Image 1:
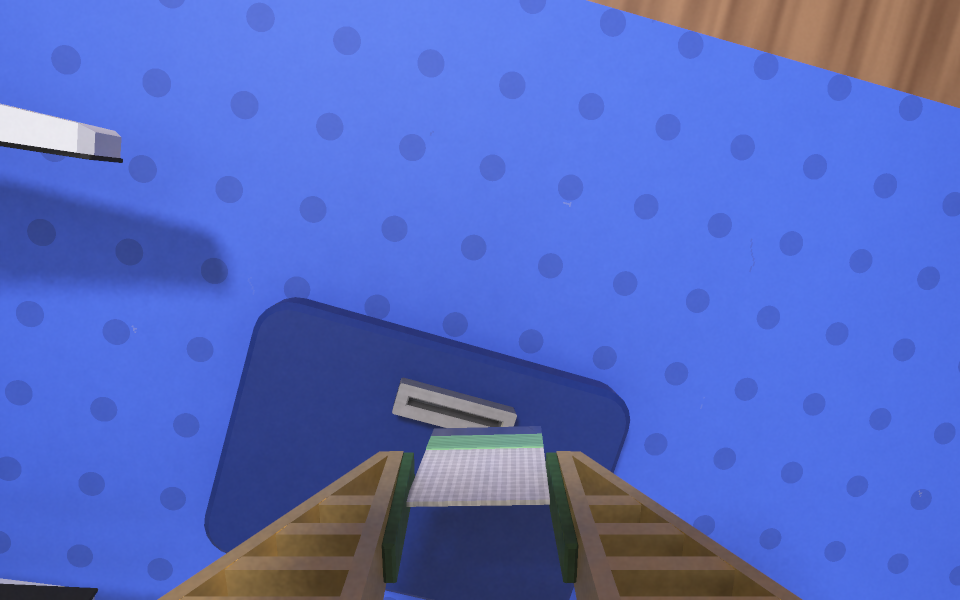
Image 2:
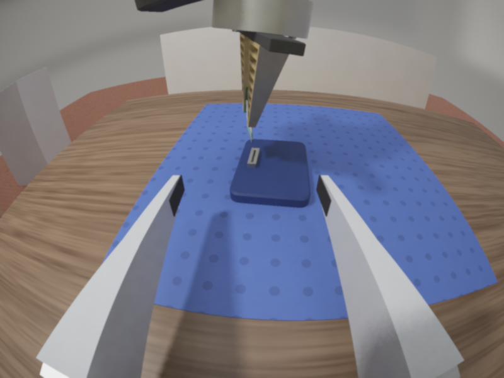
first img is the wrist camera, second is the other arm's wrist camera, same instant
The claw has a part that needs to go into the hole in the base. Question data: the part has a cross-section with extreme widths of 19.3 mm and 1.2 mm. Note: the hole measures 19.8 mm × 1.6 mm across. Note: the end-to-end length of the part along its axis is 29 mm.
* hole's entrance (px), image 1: [455, 413]
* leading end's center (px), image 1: [487, 430]
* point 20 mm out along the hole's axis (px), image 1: [459, 453]
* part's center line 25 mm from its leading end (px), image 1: [478, 491]
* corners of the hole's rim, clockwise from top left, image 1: [409, 397], [502, 422], [499, 429], [407, 405]
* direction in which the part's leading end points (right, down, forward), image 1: [0.06, -0.12, 0.99]
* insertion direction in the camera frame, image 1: [-0.07, -0.15, 0.99]
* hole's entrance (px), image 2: [253, 155]
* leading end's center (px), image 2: [250, 136]
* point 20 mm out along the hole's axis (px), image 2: [253, 133]
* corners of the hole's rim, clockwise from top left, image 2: [254, 149], [256, 149], [253, 162], [250, 161]
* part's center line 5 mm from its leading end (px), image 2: [249, 131]
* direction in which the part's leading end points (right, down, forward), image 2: [0.03, 0.67, 0.74]
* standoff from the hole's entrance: 15 mm
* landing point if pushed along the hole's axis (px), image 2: [250, 152]
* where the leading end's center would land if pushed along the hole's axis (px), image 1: [481, 404]

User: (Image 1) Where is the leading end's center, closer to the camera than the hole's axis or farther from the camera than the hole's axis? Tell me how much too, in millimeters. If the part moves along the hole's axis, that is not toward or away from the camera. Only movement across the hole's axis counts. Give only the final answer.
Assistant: closer, 1 mm

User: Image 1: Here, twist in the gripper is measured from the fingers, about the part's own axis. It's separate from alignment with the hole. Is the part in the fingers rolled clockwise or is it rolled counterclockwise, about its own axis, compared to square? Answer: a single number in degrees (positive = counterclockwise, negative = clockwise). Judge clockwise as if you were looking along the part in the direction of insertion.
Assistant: 3

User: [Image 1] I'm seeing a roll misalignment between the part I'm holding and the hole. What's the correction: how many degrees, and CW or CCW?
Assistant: 20° CW

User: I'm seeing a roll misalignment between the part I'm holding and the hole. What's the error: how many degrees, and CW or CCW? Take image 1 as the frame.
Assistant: 20° CCW

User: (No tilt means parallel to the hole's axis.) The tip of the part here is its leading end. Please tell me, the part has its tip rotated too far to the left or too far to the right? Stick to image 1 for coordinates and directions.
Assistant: Too far to the right.

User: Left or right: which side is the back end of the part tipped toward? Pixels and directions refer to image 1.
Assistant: Left

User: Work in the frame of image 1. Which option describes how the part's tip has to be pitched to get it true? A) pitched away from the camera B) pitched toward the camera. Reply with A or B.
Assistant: B

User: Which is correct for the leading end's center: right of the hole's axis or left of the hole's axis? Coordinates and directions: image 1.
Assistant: right

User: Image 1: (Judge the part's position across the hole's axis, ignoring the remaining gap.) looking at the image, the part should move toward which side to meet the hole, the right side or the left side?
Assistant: the left side
